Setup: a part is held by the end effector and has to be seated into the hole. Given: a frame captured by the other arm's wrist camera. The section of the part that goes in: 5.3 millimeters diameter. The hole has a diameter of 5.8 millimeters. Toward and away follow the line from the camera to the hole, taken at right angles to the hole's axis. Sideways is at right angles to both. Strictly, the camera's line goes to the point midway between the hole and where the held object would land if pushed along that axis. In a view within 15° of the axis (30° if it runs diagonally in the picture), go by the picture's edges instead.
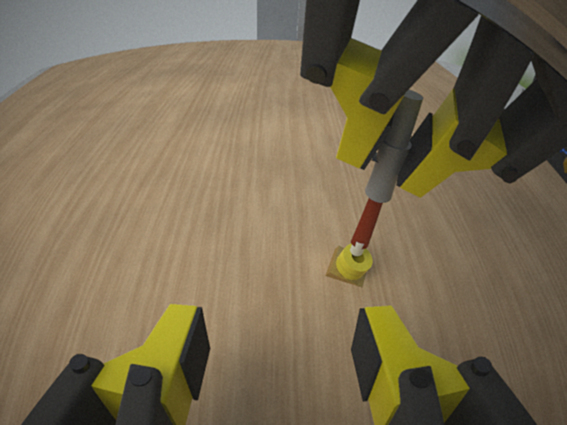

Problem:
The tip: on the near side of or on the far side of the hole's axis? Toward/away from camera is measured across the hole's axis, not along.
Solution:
far side
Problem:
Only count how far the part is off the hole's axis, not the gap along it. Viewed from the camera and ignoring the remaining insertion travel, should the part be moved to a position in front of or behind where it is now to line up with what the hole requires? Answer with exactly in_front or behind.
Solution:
in_front
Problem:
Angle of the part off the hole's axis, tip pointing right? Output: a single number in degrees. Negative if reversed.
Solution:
11
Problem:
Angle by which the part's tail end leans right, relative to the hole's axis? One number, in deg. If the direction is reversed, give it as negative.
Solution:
-11
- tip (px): [356, 251]
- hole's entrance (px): [358, 257]
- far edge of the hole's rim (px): [361, 252]
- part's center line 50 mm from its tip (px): [393, 147]
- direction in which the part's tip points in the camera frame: [-0.06, 0.70, 0.71]
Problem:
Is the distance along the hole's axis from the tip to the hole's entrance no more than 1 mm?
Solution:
yes
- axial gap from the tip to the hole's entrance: 0.7 mm
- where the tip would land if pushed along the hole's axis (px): [355, 252]
